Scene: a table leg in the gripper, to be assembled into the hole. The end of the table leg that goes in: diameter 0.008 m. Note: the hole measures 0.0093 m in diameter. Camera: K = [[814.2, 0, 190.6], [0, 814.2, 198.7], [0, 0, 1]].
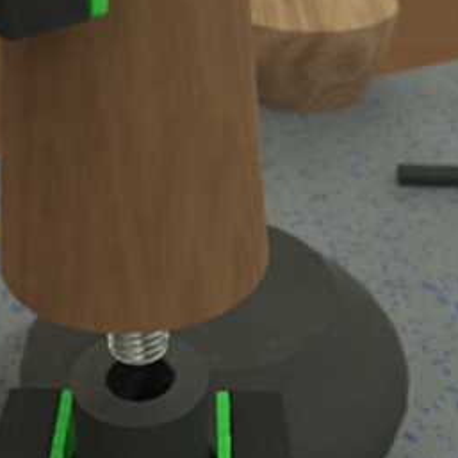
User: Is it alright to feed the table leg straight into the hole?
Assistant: Yes. It's lined up and straight, so push it straight in.
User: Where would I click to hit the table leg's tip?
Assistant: (138, 346)
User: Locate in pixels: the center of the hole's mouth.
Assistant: (139, 375)
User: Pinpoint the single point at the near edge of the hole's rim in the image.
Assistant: (140, 399)
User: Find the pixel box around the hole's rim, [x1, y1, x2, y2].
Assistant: [105, 353, 173, 399]
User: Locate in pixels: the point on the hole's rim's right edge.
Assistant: (173, 374)
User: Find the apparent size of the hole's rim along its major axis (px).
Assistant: 68
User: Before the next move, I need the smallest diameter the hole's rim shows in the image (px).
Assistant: 46
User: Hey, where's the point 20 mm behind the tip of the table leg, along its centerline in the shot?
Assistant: (133, 218)
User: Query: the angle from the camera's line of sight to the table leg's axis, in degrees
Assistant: 50
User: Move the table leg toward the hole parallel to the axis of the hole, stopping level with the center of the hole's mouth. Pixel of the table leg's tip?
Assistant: (139, 375)
